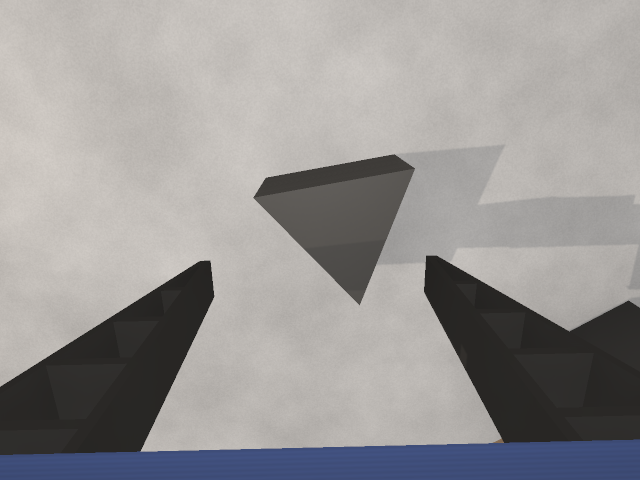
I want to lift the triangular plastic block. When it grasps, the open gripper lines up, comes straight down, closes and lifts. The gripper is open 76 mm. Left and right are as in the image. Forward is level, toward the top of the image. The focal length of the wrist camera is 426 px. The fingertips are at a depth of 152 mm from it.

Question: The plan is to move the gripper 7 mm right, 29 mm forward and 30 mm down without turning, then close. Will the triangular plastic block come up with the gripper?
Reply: Yes.
